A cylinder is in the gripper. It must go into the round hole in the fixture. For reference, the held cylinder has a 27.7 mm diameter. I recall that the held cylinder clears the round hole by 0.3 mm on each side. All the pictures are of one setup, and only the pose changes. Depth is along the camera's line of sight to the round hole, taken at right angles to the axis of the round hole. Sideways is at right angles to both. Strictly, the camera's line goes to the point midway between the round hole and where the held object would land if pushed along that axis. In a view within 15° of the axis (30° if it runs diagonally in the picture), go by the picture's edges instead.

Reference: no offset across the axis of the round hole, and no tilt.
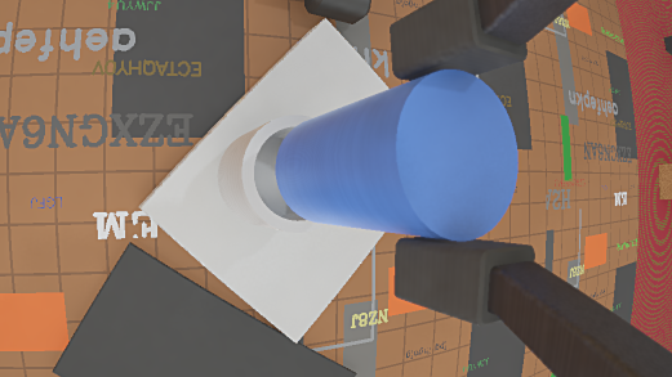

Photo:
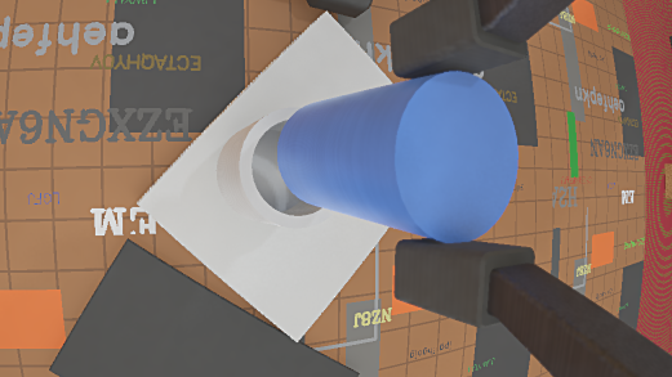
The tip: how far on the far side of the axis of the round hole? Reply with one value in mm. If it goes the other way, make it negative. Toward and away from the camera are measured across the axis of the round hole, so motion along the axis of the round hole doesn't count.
+2.6

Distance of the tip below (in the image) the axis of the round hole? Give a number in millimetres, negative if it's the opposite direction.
-2.2

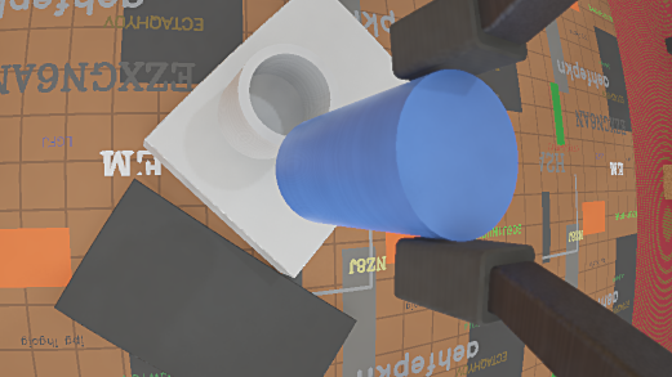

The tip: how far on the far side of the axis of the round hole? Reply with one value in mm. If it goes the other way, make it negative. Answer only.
-12.6

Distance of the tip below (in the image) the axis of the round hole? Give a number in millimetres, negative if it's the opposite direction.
+24.2

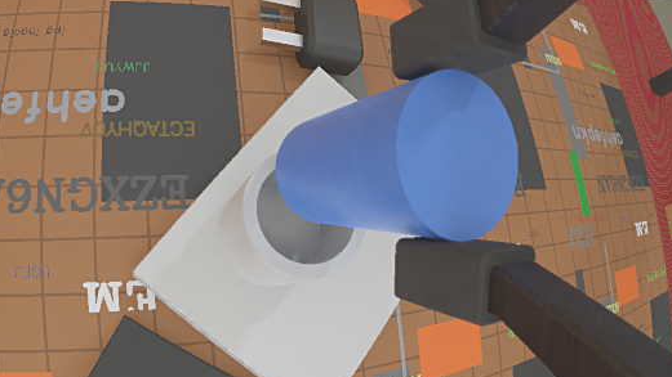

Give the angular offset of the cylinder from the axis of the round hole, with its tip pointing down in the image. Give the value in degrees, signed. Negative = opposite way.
-14.8

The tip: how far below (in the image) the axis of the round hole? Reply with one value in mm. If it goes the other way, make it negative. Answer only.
-9.8

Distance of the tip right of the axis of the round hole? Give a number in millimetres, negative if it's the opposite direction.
+2.9

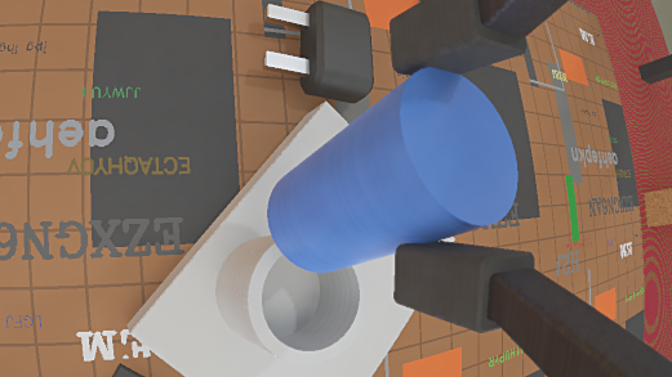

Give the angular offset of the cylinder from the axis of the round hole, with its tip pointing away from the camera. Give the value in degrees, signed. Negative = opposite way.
-1.9

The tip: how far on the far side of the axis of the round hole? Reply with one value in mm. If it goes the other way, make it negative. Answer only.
+0.2

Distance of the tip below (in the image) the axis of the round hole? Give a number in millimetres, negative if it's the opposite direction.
-20.3

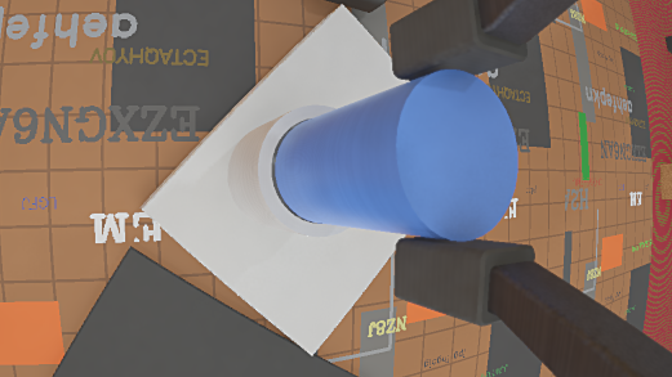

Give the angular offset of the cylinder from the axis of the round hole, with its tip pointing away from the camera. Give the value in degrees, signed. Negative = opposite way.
0.0

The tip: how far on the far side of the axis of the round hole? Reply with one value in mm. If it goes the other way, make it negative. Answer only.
-0.1

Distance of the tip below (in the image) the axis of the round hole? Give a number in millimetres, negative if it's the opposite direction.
+0.1

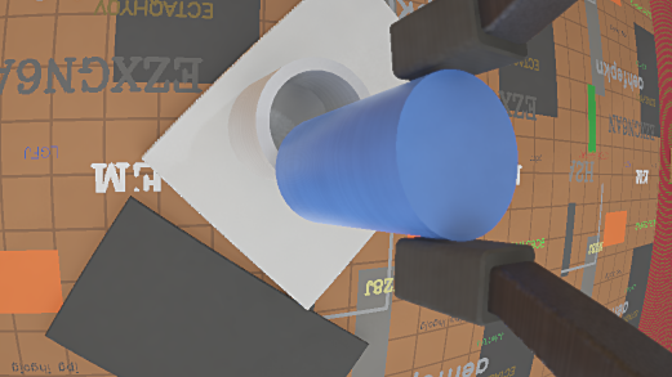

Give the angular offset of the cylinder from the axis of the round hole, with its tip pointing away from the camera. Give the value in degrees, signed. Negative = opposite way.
-1.4

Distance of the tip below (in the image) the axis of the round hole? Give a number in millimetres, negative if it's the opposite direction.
+12.7

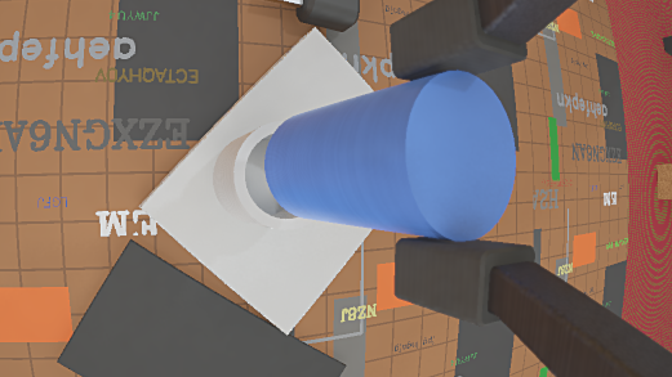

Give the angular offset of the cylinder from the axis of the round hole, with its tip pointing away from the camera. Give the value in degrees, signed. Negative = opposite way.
-4.4

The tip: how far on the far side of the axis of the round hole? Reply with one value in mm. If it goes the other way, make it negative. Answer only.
-3.5

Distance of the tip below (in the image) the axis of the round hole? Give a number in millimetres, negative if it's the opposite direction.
-1.7
